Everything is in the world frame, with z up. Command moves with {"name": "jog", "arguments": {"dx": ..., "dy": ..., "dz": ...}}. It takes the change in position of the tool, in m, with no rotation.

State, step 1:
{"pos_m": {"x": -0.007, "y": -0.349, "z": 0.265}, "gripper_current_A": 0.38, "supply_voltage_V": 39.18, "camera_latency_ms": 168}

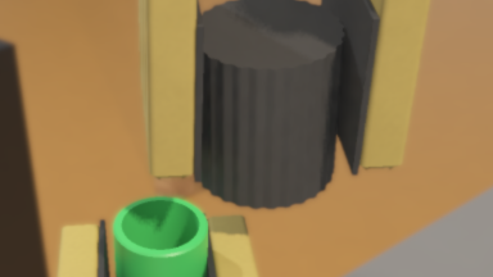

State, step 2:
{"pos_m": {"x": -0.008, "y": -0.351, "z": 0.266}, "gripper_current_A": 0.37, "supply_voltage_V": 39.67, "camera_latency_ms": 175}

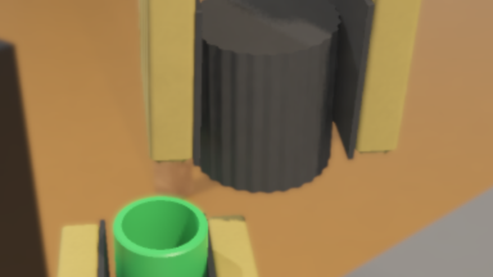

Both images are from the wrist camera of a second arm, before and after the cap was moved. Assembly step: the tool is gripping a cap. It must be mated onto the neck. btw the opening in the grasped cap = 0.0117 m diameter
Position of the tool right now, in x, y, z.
{"x": -0.008, "y": -0.351, "z": 0.266}
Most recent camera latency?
175 ms
